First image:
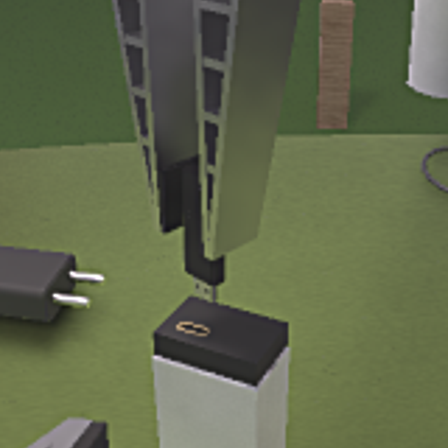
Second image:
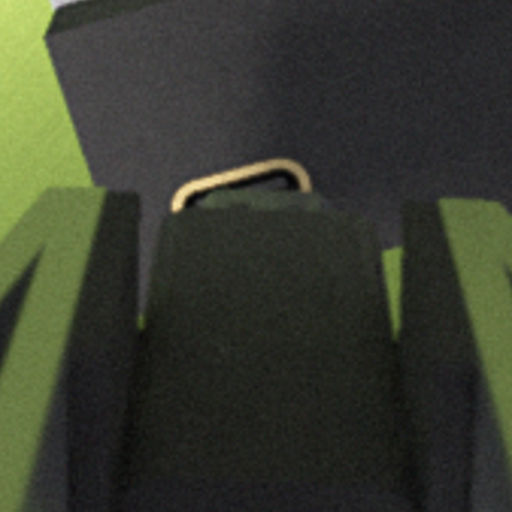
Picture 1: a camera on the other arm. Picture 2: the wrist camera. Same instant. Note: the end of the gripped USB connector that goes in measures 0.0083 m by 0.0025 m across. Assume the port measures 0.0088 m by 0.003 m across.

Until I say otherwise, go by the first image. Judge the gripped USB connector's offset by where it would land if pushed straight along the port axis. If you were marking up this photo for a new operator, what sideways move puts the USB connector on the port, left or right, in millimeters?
Left, 3.9 mm
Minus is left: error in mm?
3.9 mm
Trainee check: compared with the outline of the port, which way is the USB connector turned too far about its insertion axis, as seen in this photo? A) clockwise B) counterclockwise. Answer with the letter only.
A
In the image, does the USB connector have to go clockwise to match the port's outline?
No.
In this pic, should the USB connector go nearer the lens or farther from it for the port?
Nearer
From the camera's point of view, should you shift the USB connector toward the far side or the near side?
The near side
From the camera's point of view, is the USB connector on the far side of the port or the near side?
The far side
